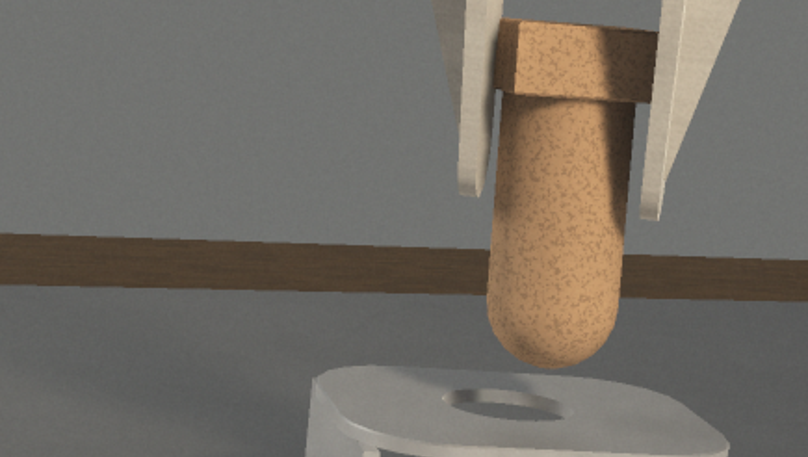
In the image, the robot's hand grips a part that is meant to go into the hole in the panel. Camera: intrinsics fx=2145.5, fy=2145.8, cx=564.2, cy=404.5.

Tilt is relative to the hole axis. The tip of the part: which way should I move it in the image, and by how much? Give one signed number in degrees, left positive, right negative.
2°

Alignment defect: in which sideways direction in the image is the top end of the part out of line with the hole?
Left

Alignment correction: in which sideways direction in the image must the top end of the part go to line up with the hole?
Right

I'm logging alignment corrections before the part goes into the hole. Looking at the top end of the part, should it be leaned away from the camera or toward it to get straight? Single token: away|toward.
toward

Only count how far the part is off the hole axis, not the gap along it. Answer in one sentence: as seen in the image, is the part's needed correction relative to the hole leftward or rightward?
Its needed correction is leftward.

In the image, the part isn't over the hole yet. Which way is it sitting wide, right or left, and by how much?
Right, 7 mm

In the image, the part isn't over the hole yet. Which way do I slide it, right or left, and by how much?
Left, 7 mm
